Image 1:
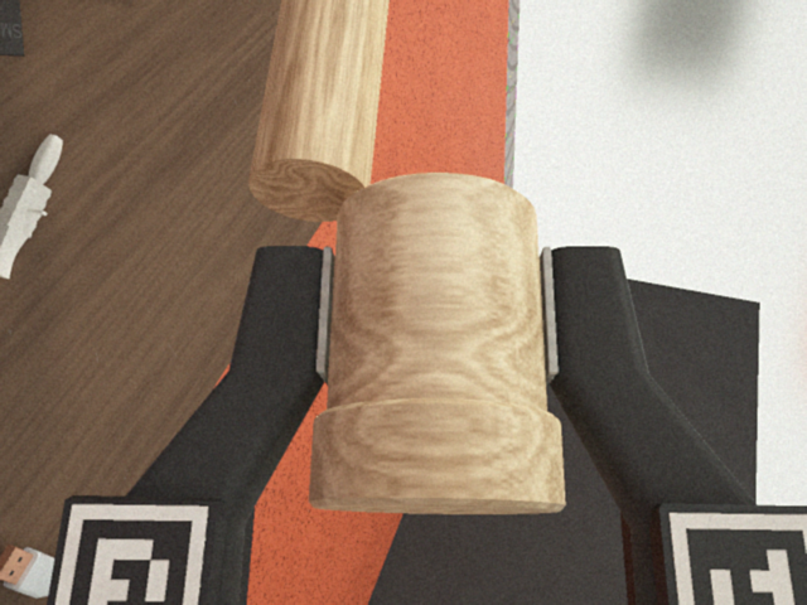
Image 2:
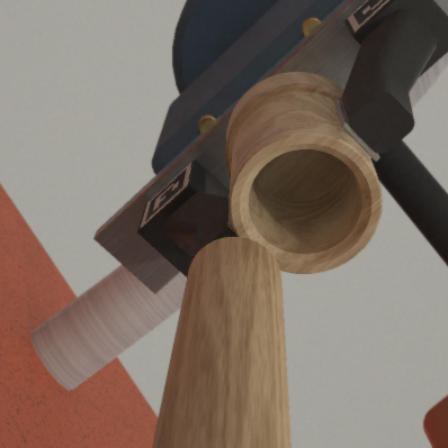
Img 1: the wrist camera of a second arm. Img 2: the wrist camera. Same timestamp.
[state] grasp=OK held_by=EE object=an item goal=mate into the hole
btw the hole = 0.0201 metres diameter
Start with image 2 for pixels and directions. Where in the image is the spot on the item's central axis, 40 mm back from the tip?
(225,400)

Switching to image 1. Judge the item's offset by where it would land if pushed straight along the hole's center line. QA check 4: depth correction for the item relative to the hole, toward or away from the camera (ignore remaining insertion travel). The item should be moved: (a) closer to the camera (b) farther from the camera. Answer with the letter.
a

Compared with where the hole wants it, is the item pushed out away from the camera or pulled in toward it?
Pushed out

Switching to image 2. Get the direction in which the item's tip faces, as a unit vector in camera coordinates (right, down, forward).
[0.02, -0.25, 0.97]

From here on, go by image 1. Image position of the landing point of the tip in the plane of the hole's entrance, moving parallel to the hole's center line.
(307,219)

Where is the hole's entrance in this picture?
(436,220)

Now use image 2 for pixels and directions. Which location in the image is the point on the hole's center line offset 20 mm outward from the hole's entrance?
(312,256)

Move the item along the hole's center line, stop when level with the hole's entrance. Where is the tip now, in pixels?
(235,270)

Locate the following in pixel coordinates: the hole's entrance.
(305,206)

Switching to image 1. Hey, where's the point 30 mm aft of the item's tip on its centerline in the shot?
(332,27)

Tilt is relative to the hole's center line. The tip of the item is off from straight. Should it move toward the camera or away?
away

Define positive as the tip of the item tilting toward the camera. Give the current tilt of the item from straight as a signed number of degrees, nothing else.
3

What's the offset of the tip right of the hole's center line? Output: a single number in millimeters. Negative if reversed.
-18

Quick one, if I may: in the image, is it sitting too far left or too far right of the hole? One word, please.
left

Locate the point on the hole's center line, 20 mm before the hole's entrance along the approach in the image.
(436,96)

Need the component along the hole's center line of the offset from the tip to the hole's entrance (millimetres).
4 mm

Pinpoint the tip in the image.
(309,192)

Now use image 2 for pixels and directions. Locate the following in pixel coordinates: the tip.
(234,281)

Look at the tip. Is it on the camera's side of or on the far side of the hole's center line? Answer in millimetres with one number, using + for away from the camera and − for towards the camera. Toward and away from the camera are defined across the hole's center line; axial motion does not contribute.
12
